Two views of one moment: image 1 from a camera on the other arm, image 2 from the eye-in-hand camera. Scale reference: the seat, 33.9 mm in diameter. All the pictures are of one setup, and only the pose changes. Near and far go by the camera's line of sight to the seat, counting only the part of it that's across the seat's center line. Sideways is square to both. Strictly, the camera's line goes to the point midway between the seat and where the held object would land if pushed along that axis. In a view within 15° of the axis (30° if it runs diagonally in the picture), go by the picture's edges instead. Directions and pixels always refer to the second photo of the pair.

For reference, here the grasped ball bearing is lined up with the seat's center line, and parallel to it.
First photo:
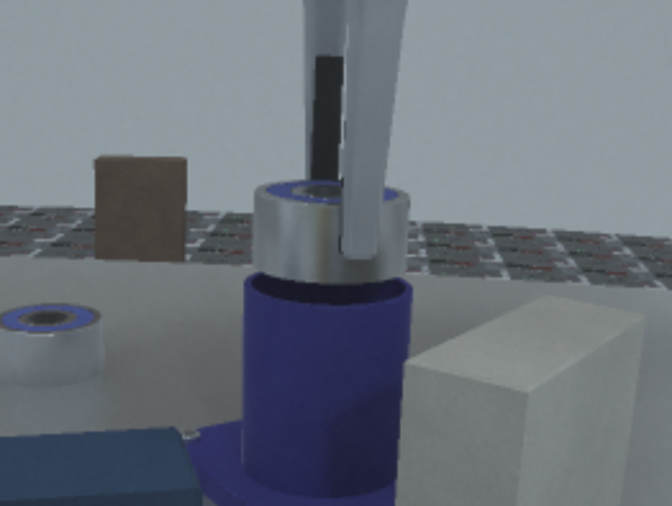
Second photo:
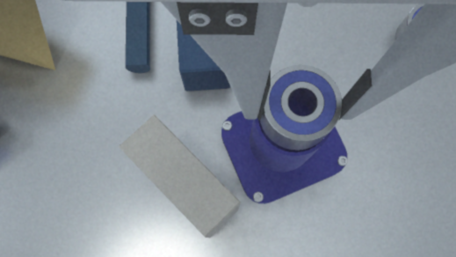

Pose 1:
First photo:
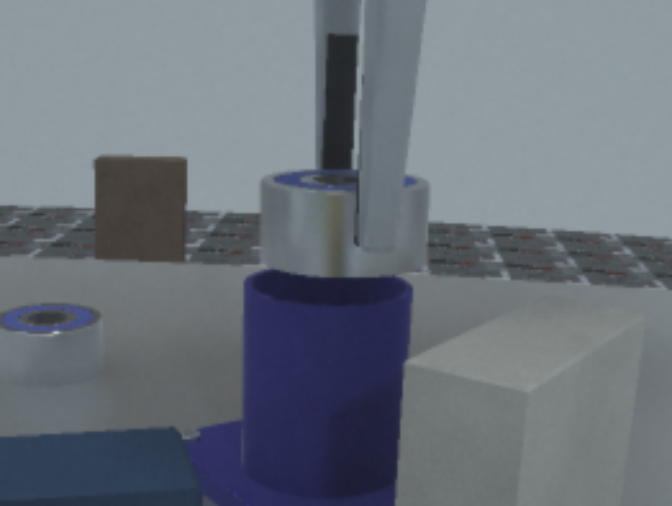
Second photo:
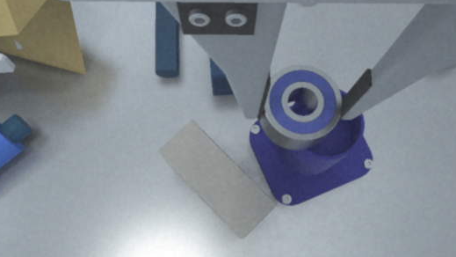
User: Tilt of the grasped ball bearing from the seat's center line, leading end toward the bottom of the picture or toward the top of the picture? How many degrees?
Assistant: 1° down
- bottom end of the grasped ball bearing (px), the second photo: [295, 114]
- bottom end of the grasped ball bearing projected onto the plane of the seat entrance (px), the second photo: [291, 121]
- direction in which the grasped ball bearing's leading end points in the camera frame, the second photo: [-0.03, 0.19, 0.98]

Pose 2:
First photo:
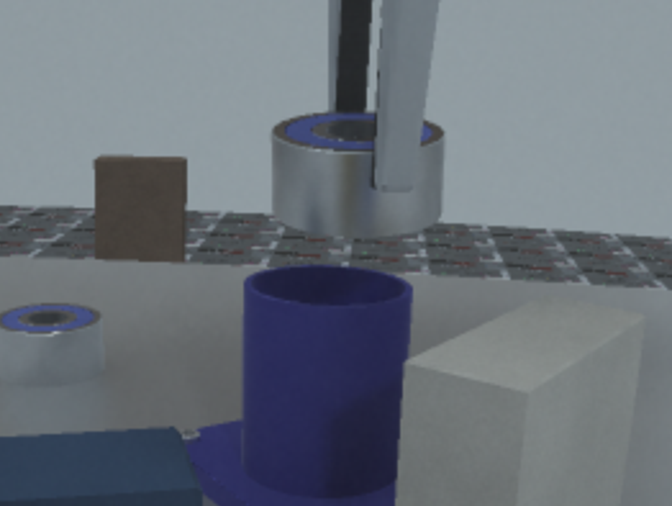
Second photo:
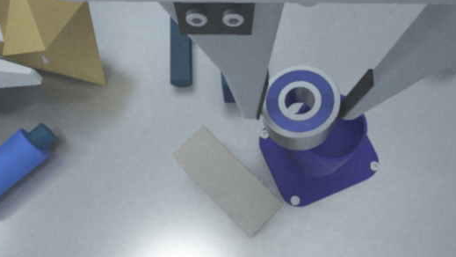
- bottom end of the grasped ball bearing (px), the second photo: [299, 115]
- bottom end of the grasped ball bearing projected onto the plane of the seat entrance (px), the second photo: [293, 129]
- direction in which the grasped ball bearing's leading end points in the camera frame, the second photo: [0.16, 0.25, 0.96]

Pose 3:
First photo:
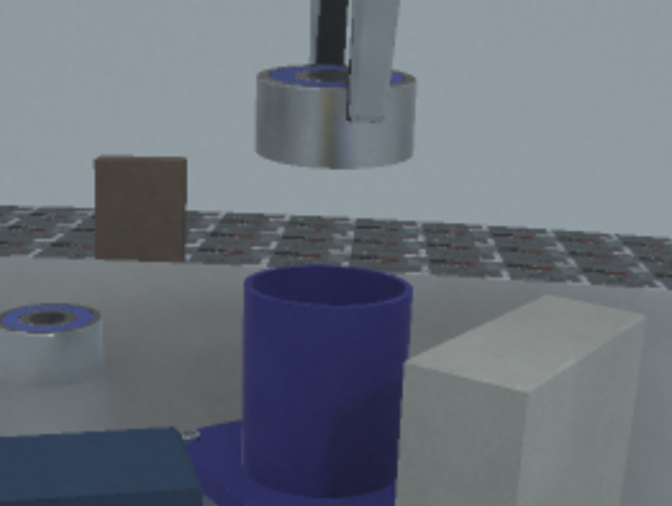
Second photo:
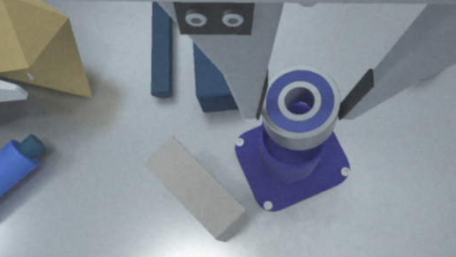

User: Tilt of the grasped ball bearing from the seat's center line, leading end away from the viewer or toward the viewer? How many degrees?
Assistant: 0°
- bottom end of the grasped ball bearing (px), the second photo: [299, 115]
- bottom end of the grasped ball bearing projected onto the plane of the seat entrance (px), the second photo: [294, 134]
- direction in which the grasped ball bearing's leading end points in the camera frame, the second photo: [0.17, 0.23, 0.96]

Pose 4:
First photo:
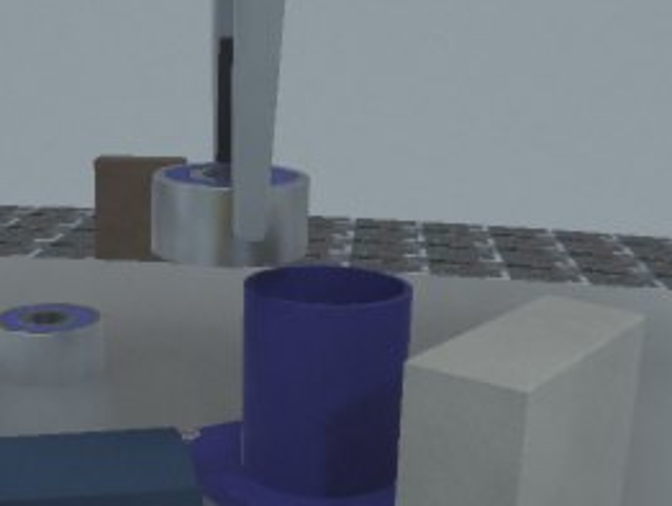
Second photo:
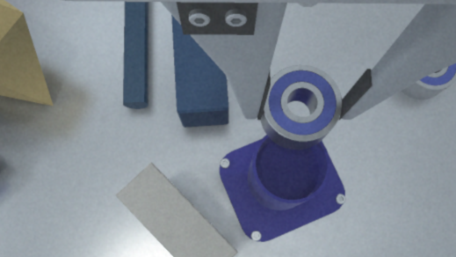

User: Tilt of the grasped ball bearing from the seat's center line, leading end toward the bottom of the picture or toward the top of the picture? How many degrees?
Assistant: 0°
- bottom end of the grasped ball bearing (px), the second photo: [296, 114]
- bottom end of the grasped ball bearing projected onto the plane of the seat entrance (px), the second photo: [293, 119]
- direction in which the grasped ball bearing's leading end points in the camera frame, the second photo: [0.00, 0.16, 0.99]
